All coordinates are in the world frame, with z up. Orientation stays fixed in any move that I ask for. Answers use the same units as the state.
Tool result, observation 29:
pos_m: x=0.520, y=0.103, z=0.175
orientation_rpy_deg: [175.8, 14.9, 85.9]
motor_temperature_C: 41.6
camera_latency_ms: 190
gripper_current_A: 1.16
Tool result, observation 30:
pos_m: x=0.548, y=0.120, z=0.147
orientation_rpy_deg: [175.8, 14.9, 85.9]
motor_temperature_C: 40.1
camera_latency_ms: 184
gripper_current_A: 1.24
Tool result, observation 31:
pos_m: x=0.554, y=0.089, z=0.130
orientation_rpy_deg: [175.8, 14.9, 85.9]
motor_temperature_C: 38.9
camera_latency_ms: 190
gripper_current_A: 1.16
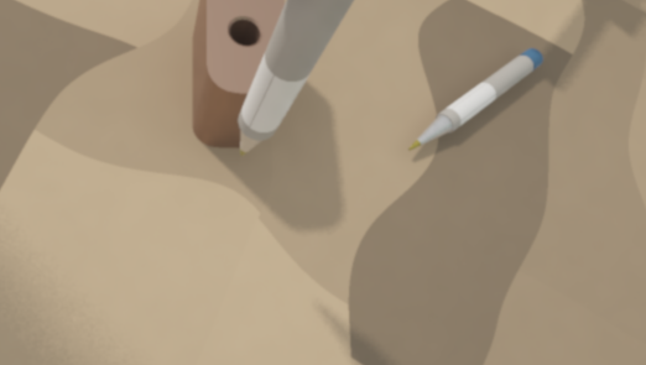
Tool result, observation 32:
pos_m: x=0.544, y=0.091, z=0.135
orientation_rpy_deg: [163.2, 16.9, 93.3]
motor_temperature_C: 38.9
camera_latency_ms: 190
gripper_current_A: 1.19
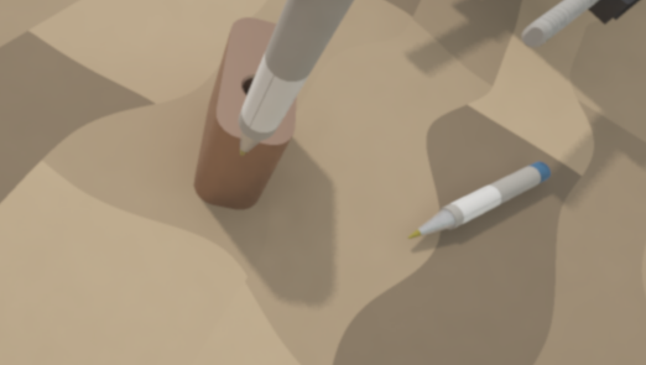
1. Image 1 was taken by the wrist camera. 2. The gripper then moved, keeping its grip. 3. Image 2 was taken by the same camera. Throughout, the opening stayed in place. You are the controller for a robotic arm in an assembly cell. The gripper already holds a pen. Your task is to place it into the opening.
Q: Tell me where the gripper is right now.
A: x=0.544, y=0.091, z=0.135
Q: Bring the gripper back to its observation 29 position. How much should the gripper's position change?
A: x=-0.024, y=0.012, z=0.040
